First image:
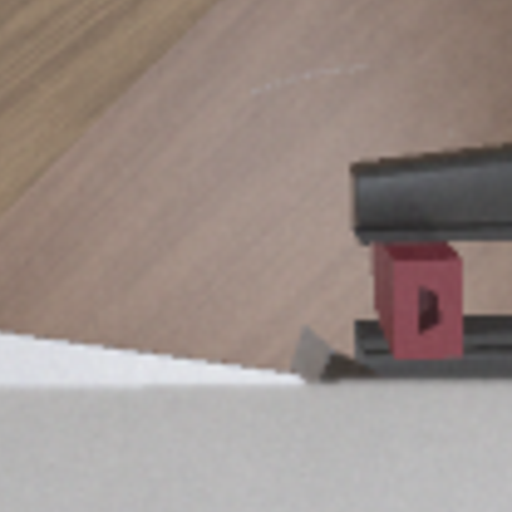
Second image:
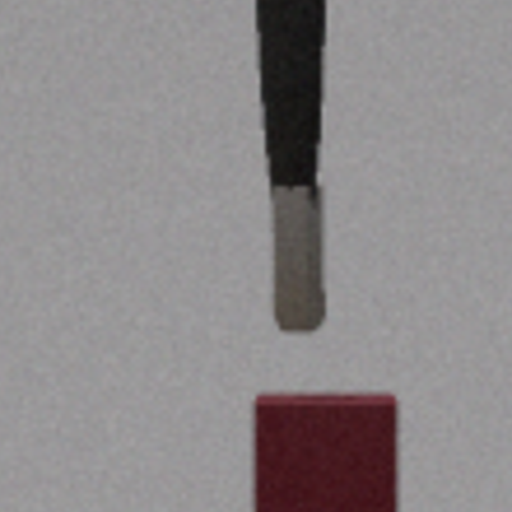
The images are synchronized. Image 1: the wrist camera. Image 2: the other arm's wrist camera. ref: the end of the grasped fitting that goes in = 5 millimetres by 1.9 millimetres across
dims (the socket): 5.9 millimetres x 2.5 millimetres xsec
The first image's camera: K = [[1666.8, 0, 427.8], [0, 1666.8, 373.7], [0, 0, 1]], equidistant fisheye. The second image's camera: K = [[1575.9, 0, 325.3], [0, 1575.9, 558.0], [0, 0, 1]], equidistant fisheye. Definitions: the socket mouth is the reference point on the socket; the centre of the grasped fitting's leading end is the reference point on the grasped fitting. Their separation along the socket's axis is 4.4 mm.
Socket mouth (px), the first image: [428, 309]
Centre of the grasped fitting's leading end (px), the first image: [303, 345]
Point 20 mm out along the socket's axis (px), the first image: [448, 345]
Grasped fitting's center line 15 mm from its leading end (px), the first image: [335, 374]
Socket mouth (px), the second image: [325, 399]
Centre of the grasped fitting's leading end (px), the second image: [295, 330]
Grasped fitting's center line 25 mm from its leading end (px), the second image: [291, 52]
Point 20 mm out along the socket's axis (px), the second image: [325, 151]
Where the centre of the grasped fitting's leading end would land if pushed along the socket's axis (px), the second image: [295, 379]
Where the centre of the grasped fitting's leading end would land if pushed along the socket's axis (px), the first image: [302, 337]

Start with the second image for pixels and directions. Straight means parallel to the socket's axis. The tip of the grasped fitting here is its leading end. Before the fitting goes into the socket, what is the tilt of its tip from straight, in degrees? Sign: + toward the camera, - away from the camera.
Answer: -11°

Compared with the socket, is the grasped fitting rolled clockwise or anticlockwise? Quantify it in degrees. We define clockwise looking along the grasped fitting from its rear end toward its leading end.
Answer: Clockwise, 21°

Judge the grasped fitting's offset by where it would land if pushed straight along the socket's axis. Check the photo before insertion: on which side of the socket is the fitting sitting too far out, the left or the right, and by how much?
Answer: The left, 2.6 mm

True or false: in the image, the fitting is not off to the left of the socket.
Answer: False

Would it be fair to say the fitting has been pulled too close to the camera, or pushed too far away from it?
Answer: pushed

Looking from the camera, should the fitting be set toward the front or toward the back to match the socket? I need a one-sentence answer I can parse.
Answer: It should be set toward the front.

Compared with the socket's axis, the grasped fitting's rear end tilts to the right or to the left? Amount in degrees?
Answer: Left, 1°
